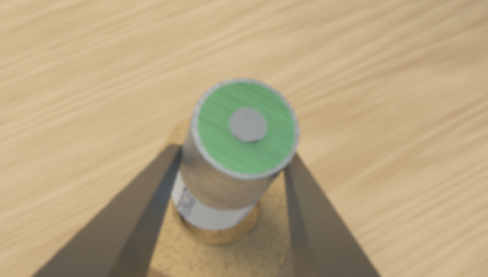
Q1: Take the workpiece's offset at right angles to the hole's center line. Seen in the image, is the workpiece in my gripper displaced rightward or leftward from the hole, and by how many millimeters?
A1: Leftward, 1.3 mm
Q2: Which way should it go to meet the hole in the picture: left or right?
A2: Right
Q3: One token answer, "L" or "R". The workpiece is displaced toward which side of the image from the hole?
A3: L
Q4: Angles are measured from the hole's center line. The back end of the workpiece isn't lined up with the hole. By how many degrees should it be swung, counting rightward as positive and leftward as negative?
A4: -10°
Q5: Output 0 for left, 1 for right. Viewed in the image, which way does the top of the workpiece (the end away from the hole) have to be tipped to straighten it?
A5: 0
